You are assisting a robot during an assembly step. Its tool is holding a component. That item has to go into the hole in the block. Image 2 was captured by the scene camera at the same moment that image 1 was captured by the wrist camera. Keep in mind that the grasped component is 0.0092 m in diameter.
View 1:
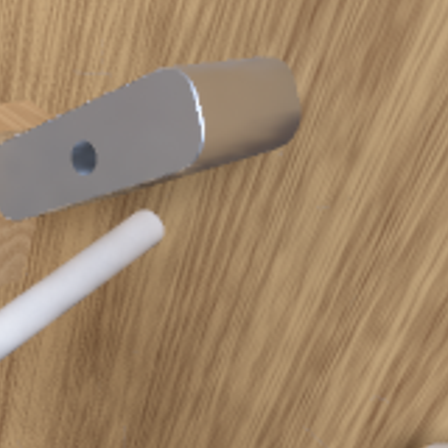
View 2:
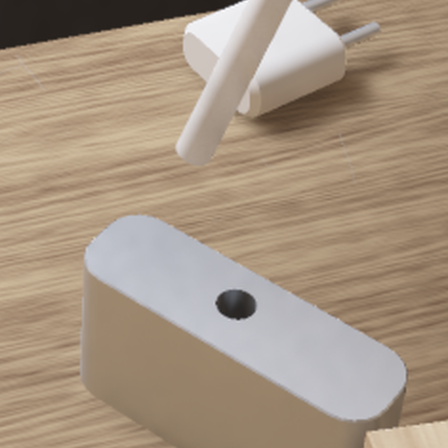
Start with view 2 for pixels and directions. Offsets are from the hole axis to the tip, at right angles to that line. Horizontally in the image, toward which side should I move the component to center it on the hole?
The right.
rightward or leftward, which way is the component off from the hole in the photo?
leftward
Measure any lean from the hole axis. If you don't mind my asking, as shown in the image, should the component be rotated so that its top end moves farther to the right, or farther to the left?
Its top end should move 18° farther to the left.
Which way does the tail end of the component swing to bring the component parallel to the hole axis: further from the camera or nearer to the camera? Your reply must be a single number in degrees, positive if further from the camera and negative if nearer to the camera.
-10
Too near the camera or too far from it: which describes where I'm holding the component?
Too far from it.
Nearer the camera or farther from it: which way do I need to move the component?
Nearer the camera.
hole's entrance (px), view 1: [83, 158]
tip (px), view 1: [150, 225]
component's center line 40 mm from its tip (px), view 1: [27, 315]
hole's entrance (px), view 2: [236, 304]
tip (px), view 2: [192, 155]
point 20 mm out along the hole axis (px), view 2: [243, 245]
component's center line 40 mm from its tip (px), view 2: [257, 25]
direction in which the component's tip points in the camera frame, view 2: [-0.34, 0.78, 0.52]
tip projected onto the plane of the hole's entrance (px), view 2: [188, 197]
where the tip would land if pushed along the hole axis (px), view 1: [187, 214]
